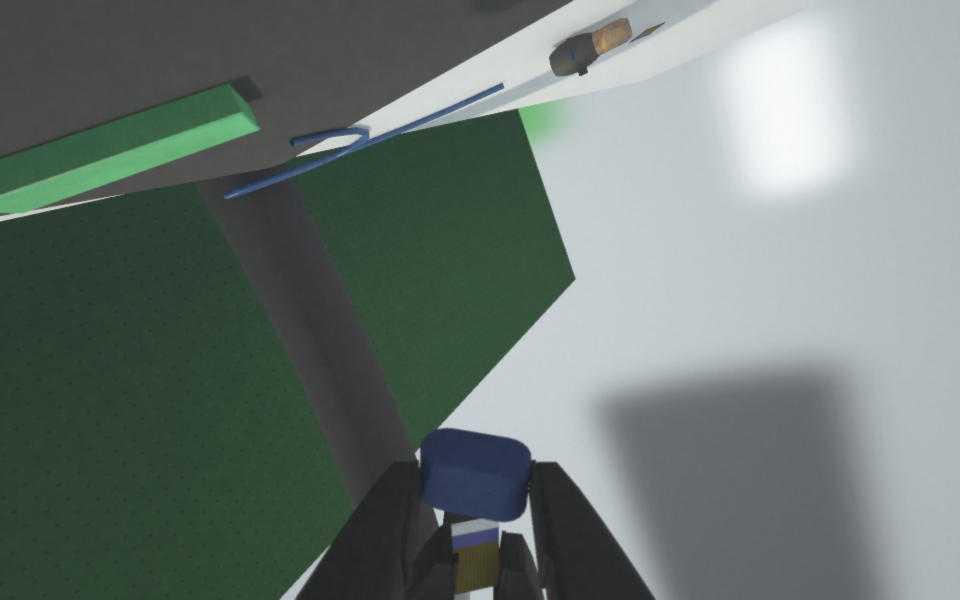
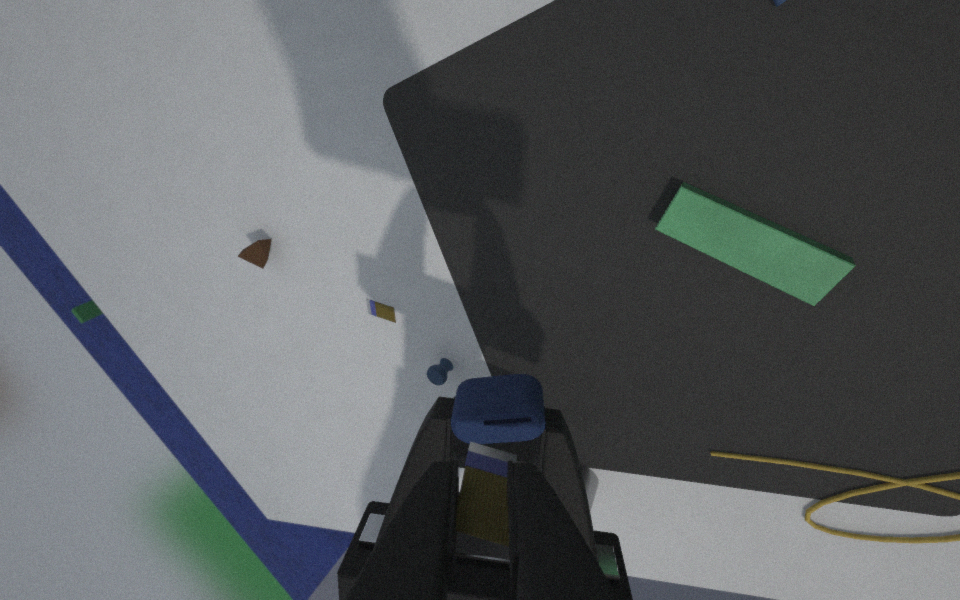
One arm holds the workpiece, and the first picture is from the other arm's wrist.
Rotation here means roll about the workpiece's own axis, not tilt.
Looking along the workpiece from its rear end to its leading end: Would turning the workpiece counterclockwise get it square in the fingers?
yes
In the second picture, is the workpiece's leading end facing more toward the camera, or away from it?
away
